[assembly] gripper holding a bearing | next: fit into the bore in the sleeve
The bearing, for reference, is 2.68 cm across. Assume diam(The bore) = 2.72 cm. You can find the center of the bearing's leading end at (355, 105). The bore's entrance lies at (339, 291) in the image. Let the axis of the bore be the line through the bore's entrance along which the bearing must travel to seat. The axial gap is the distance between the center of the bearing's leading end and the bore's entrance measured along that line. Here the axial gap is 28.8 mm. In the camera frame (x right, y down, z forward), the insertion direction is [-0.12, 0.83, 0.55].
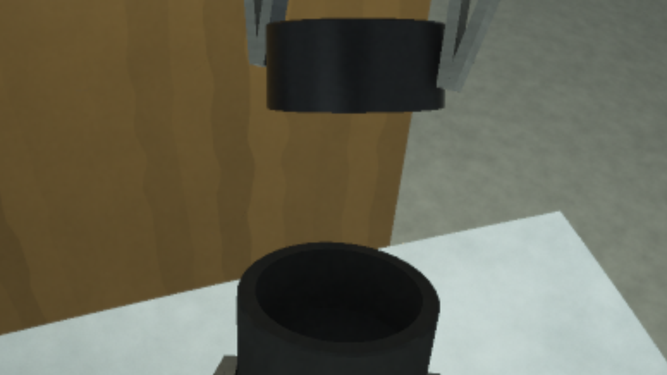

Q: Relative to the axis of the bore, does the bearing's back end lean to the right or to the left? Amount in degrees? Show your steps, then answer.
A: Leading end at (355, 105)
10 mm back along its center line: (355, 40)
If it were straight, that would be at (362, 42)
The difference has a component of 7.3 px to the left
At about 6.79 px/mm, that's 7.3 / 6.79 = 1.1 mm
Its back end leans asin(1.1 / 10) = 6° that way, so its leading end points to the right
=> 6° left
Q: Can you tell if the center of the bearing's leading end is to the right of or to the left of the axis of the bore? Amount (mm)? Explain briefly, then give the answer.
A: Leading end at (355, 105), bore at (339, 291)
Gap along the axis ≈ 28.8 mm
Pushed straight in, it lands at (338, 268)
Its miss has a component of 2.8 px to the left
Scale that way ≈ 6.04 px/mm
Offset = 2.8 / 6.04 = 0.5 mm
=> 0.5 mm left
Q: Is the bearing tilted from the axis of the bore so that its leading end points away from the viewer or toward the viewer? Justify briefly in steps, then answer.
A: If it were straight, the bearing would be seen about 72° from end-on
It's seen about 86° from end-on
Its back end leans 86 - 72 = 14° away from the viewer, so its leading end points toward the viewer
=> Toward
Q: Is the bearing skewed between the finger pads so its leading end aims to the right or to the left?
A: Right
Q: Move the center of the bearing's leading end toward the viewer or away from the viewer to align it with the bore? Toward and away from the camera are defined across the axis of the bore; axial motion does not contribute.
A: Toward
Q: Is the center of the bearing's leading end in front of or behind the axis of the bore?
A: Behind
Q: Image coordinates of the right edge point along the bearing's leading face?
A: (444, 106)
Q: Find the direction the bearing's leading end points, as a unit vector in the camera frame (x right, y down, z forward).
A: [-0.01, 0.94, 0.34]
